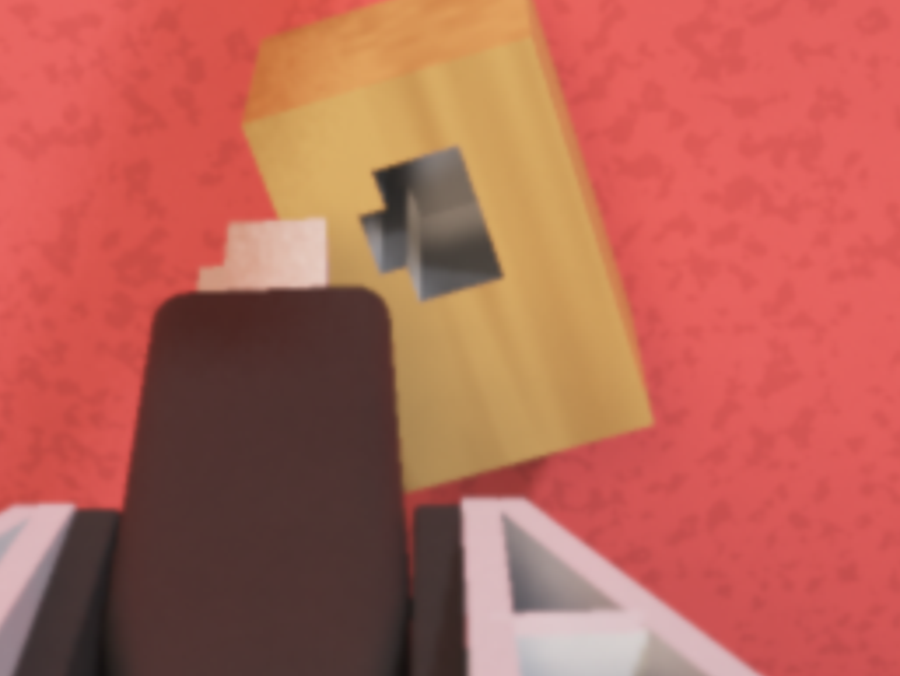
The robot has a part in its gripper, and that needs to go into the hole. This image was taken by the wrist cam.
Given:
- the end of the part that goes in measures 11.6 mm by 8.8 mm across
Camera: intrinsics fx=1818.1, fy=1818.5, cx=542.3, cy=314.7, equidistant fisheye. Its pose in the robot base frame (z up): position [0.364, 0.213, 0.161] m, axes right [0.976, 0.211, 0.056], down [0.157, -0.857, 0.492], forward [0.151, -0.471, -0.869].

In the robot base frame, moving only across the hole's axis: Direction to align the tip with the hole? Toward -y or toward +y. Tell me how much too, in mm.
-y, 0.2 mm
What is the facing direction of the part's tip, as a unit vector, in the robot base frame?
[-0.05, -0.03, -1.00]
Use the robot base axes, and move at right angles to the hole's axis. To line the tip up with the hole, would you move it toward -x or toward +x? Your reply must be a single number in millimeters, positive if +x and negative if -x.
11.2
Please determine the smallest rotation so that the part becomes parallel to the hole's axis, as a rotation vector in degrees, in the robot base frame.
[1, -3, 0]
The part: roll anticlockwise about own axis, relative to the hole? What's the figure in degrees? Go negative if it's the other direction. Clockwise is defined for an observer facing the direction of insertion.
-17
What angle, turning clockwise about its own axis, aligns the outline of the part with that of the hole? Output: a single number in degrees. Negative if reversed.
-17
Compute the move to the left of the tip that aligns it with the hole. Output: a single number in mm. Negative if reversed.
-11.2
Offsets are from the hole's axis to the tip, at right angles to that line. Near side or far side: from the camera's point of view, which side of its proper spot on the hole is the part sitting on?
Near side
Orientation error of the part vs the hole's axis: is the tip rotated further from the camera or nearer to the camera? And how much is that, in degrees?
Further, 1 degree
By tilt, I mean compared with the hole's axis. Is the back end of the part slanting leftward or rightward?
It slants rightward.
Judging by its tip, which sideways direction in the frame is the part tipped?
Left
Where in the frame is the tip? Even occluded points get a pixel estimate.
(281, 294)
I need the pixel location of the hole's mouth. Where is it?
(439, 225)
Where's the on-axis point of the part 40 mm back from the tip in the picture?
(270, 662)
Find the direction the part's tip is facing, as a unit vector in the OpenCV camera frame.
[-0.11, -0.48, 0.87]
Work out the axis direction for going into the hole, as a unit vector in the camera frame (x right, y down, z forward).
[-0.06, -0.49, 0.87]
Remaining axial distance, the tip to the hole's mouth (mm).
15.2 mm
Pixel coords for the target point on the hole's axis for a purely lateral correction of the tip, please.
(440, 322)
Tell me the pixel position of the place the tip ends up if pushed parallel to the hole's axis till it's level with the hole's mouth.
(295, 199)
